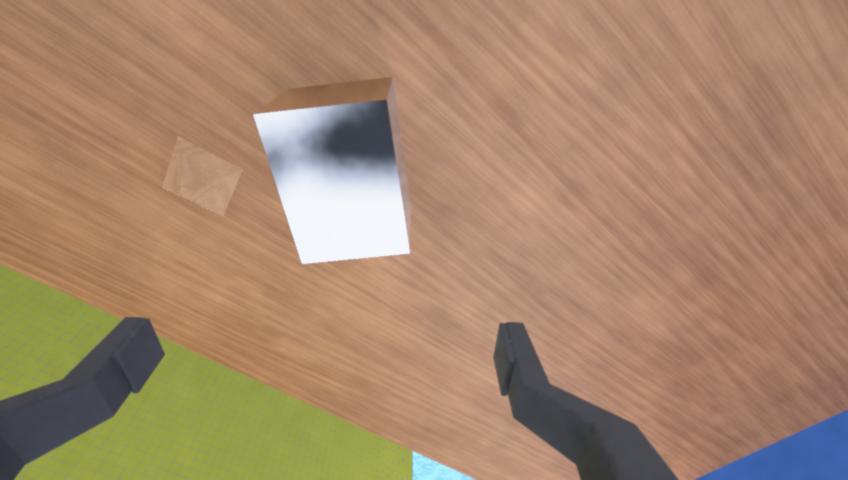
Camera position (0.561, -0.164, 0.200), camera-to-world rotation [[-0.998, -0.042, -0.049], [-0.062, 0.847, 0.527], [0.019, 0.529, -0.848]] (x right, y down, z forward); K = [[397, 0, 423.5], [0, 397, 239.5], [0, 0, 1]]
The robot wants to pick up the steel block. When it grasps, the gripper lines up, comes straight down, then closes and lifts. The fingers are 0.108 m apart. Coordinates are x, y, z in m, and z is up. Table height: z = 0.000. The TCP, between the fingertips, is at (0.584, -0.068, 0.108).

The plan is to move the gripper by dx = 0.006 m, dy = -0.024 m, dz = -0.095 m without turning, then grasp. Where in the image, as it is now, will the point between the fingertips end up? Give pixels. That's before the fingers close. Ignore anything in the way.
(348, 161)

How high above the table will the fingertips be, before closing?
0.013 m

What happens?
It's held firmly, and lifts cleanly.
